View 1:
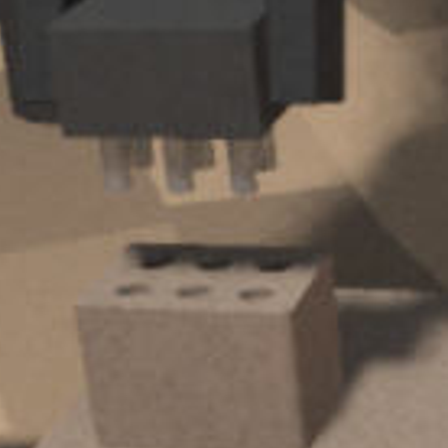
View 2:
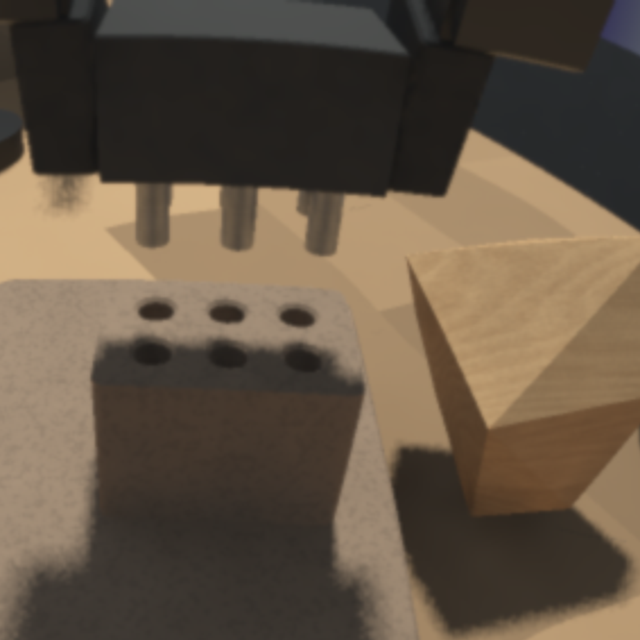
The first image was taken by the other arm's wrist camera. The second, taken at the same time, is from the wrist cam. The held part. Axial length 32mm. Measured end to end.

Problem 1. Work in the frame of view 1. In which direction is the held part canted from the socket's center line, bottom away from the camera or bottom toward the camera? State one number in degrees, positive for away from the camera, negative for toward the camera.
0
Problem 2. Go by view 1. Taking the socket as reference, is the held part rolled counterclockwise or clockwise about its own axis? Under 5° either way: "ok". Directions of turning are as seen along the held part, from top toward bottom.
ok
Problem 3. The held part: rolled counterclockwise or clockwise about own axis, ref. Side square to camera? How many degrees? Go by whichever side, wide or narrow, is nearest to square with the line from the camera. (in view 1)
Clockwise, 22°
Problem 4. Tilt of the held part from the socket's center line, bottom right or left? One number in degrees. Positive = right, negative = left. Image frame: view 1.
0
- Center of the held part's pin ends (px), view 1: (192, 177)
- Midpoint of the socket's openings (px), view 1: (205, 276)
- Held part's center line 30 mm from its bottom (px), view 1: (172, 17)
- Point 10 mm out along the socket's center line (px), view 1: (199, 226)
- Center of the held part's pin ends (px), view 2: (235, 223)
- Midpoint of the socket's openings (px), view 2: (228, 331)
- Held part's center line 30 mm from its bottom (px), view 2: (248, 30)
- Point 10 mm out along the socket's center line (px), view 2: (231, 279)
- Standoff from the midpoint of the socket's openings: 19.7 mm
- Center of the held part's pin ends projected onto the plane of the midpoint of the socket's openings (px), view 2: (227, 330)
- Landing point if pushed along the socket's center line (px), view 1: (204, 276)
